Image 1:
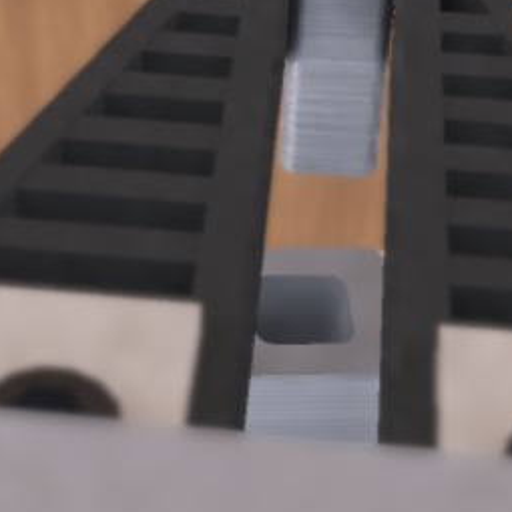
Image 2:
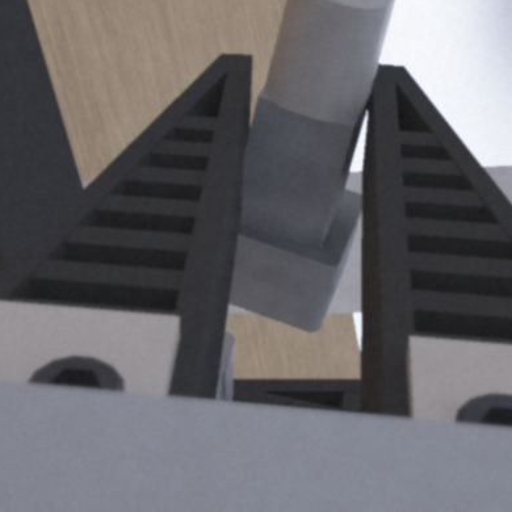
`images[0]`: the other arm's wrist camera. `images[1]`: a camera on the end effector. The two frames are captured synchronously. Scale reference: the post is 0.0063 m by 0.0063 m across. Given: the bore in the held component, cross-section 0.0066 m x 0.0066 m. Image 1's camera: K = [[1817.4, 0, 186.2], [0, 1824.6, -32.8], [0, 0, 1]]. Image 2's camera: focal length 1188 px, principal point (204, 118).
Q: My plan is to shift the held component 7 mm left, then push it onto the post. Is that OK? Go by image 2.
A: No. Swing the held component's rear end 9° left, pivoting on its leading end. Twist it 7° counterclockwise, as seen from its rear end. Then make that move, and guide it straight on.
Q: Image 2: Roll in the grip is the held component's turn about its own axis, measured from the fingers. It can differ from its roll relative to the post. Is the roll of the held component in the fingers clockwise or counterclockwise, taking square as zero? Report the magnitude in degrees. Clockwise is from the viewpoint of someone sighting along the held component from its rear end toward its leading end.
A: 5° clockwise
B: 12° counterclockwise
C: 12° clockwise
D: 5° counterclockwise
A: C
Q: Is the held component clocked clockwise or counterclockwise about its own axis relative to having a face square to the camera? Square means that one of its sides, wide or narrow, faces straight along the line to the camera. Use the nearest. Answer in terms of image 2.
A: Clockwise
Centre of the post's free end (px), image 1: (328, 139)
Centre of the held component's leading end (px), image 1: (301, 308)
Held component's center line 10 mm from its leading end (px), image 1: (290, 416)
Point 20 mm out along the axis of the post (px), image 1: (313, 329)
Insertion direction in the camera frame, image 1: [0.00, -0.75, -0.66]
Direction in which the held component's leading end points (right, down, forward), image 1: [0.04, -0.84, -0.54]
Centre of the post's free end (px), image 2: (200, 349)
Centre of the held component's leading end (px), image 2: (270, 275)
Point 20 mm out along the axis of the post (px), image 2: (203, 184)
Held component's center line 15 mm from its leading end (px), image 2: (303, 146)
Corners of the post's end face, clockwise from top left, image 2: (176, 324), (236, 332), (225, 375), (162, 365)
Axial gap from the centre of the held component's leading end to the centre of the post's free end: 10 mm
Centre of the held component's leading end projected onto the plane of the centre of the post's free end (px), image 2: (265, 350)
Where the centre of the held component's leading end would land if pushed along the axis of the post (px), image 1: (308, 213)
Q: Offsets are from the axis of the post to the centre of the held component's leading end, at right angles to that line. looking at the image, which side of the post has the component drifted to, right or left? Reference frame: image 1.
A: left
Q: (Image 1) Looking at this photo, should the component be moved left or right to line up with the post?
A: It should be moved right.
